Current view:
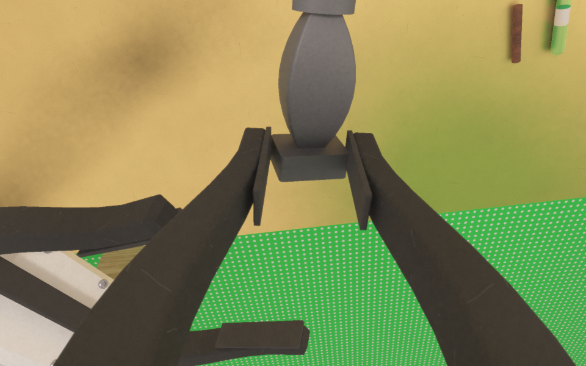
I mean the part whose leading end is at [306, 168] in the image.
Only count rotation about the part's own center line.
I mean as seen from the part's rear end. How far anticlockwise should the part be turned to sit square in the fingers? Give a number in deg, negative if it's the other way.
-15
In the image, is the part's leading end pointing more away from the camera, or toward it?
away
